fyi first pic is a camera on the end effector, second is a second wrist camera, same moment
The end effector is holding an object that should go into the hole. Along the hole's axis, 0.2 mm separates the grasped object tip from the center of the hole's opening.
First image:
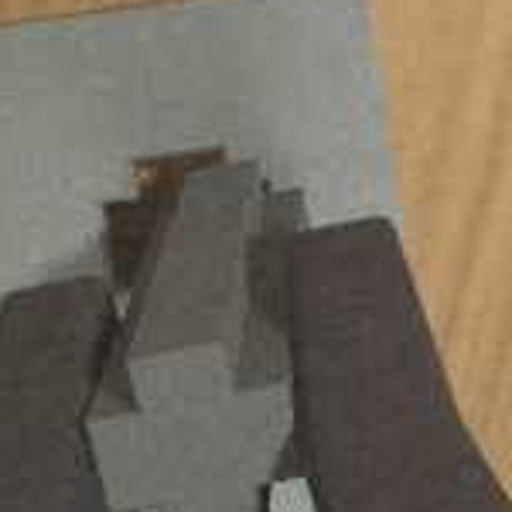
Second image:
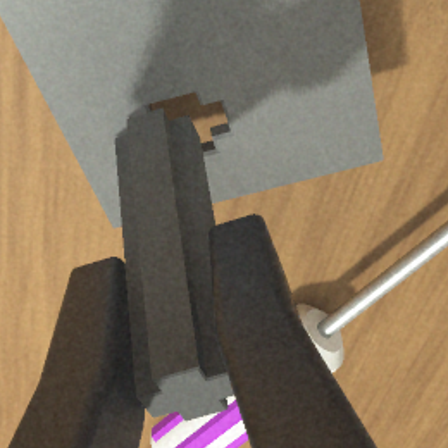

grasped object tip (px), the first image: (238, 234)
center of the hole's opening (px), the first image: (188, 238)
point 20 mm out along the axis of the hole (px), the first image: (167, 322)
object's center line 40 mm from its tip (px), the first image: (200, 428)
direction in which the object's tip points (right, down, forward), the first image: [0.06, -0.09, 0.99]
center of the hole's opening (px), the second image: (183, 129)
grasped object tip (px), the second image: (157, 136)
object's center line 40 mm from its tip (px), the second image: (188, 371)
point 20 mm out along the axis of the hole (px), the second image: (198, 232)
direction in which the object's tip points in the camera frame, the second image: [-0.13, -0.66, 0.74]
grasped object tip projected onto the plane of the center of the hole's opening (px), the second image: (157, 135)
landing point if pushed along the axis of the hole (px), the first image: (238, 233)
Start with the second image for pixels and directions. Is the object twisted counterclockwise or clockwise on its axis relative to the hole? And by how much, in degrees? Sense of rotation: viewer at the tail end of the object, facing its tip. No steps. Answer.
counterclockwise, 4°
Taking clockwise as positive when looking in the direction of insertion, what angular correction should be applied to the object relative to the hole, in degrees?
4°
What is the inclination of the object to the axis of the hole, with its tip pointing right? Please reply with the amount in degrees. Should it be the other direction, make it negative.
0
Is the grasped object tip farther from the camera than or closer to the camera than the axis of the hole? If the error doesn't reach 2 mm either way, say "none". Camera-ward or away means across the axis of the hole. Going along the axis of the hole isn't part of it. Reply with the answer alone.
none
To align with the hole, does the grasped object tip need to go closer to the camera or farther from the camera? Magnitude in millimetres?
closer, 0.6 mm
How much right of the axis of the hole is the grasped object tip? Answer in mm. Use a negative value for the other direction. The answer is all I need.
-4.2
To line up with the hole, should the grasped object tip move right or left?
right
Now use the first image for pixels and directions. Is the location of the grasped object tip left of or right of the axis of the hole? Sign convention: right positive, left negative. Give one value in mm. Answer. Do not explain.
4.1
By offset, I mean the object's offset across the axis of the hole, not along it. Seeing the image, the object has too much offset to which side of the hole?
The right
